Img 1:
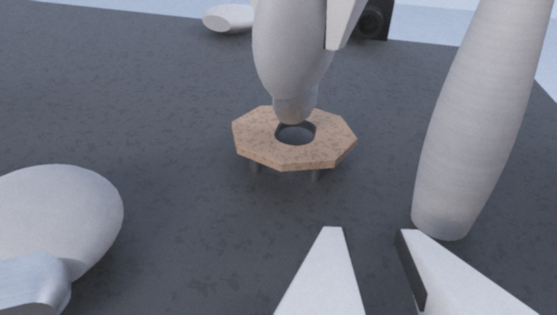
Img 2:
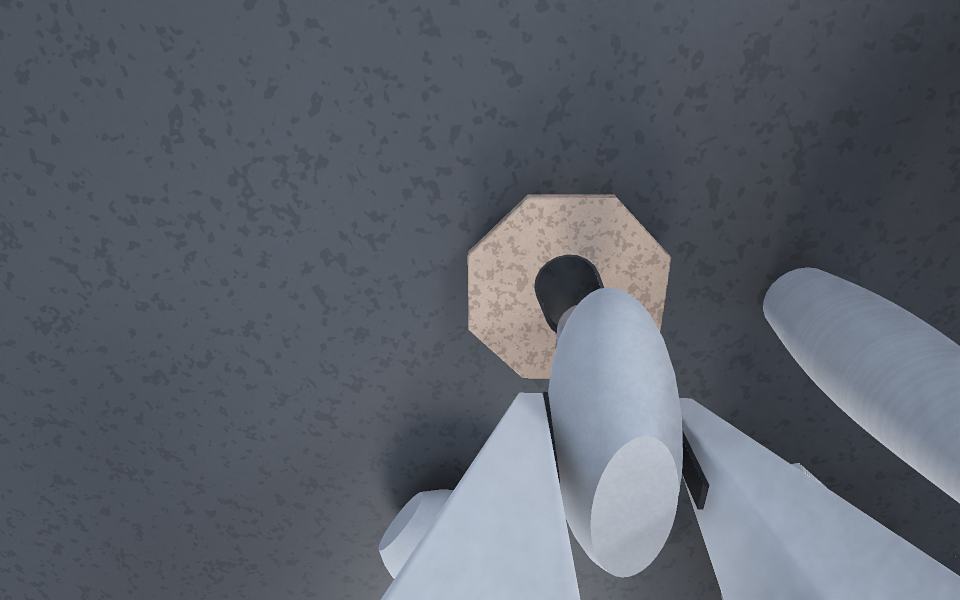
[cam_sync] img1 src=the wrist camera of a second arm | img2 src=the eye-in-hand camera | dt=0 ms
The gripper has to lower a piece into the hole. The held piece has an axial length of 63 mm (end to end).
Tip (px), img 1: (294, 116)
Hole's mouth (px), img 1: (295, 131)
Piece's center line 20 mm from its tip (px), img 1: (297, 73)
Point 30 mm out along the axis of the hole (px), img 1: (300, 70)
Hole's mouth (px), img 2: (572, 298)
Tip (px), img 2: (581, 332)
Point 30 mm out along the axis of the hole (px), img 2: (587, 349)
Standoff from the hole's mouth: 10.6 mm
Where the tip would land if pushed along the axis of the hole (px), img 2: (576, 315)
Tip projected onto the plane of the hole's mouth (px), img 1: (292, 136)
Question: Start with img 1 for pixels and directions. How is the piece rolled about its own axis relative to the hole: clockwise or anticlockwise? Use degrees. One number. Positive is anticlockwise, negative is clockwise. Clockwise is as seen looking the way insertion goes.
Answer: -24
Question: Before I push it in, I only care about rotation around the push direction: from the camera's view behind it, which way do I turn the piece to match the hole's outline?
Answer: Counterclockwise
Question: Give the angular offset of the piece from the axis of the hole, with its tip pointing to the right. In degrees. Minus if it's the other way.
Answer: 0
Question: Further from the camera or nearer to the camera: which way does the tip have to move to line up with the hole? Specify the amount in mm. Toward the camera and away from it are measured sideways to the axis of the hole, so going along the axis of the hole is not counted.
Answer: 5.6 mm further
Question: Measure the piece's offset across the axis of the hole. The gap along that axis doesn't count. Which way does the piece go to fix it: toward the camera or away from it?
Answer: Away from the camera, 5.6 mm.
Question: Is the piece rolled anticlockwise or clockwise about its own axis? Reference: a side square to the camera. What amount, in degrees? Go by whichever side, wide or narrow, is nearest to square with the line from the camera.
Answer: 31° clockwise
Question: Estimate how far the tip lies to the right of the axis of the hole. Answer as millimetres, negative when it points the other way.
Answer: -1.3
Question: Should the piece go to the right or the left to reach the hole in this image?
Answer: The right
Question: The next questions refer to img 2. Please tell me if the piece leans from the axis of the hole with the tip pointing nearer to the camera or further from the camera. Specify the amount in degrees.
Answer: 0°
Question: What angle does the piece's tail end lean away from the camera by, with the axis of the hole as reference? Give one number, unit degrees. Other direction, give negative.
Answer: 0
